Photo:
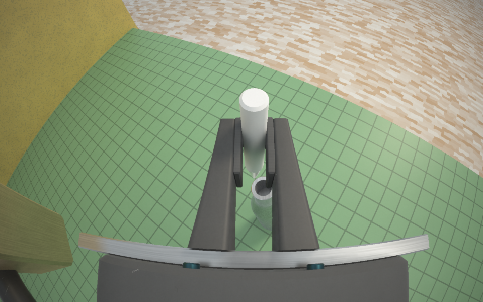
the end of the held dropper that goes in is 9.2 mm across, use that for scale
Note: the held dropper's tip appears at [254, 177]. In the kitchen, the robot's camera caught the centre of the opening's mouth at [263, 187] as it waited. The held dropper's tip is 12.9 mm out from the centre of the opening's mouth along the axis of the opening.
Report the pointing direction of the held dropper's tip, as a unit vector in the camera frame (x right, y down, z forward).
[0.04, 0.45, 0.89]
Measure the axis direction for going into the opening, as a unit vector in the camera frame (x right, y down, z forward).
[0.16, 0.44, 0.88]
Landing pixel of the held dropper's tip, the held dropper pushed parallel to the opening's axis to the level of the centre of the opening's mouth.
[256, 183]
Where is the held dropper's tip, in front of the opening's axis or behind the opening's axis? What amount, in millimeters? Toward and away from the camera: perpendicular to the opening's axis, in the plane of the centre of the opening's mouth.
4 mm behind
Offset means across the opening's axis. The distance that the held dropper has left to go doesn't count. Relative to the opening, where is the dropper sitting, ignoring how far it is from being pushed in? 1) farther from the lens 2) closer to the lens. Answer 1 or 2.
1
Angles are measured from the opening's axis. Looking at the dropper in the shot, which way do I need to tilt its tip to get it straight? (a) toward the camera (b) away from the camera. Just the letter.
a
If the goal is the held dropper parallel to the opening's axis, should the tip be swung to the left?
No
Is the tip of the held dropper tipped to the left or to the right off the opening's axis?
Left
